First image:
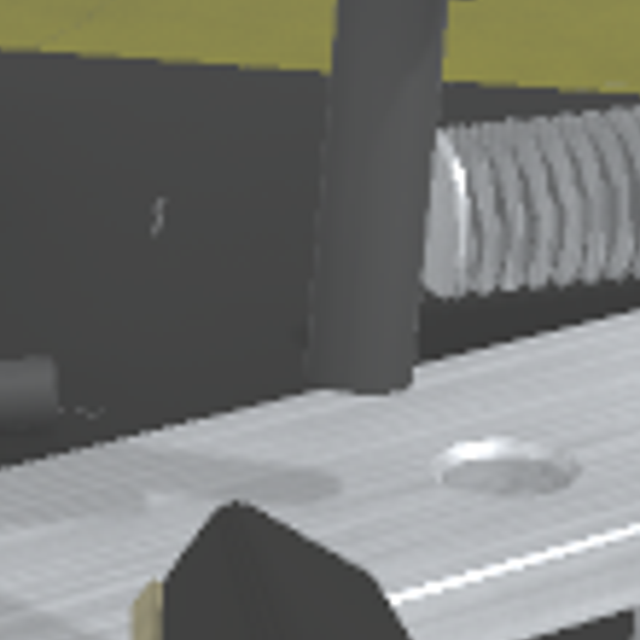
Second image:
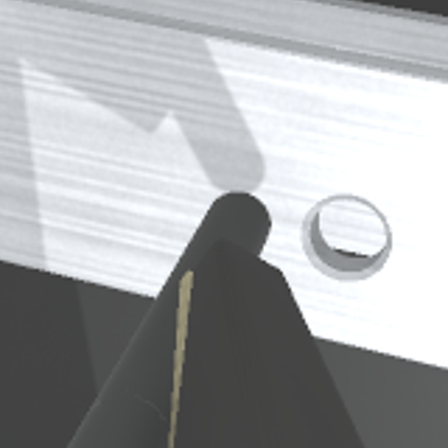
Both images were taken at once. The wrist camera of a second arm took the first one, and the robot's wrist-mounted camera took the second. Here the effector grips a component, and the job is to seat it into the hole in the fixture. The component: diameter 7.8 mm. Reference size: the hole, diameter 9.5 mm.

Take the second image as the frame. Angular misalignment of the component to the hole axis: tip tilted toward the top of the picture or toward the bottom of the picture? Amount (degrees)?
Up, 1 degree
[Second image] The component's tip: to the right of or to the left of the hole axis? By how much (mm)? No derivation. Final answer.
Left, 11.3 mm
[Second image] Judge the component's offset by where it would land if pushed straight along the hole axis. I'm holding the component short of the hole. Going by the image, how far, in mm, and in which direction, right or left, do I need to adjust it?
11.3 mm, right
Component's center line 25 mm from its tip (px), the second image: (196,304)
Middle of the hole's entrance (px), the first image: (506,468)
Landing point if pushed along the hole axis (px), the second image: (257,200)
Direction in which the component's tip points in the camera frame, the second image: [0.23, -0.32, 0.92]
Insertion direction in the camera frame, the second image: [0.32, -0.29, 0.90]
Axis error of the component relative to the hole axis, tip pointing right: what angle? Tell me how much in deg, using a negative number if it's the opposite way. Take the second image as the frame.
-5
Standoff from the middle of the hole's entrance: 9.0 mm
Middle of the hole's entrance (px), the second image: (346,238)
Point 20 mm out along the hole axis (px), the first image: (512,211)
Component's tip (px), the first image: (358,378)
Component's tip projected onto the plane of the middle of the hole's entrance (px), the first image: (358,492)
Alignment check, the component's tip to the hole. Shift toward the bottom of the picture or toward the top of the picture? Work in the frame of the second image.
Down
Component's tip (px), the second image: (238,222)
